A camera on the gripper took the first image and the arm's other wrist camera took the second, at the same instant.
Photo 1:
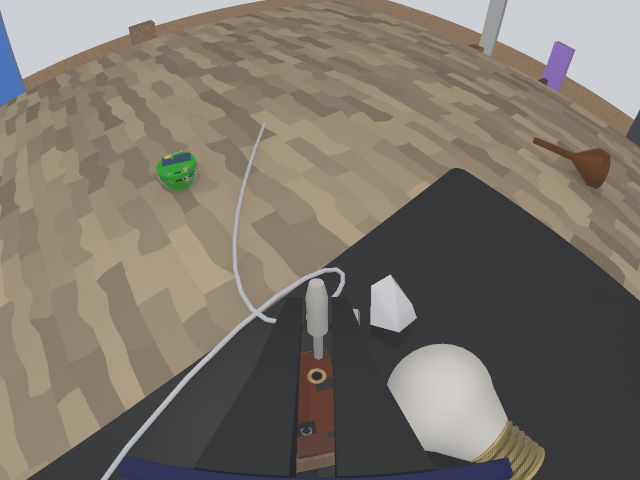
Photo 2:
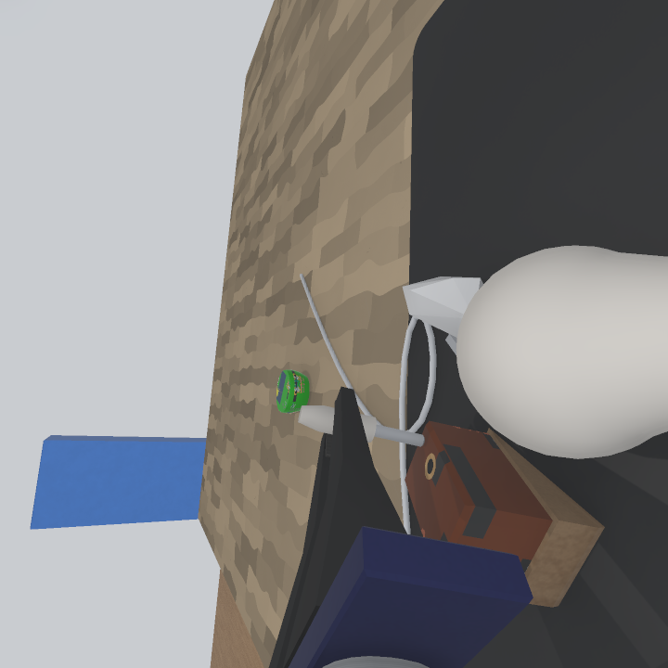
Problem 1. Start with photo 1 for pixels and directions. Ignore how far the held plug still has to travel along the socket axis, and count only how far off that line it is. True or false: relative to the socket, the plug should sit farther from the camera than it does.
False

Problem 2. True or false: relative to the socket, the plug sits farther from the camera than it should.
True

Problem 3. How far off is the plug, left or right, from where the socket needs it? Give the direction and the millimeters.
1.2 mm right

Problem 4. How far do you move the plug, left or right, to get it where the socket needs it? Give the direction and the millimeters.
1.2 mm left

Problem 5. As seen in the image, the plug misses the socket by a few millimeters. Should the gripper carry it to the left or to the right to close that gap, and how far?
To the left, 1.2 mm
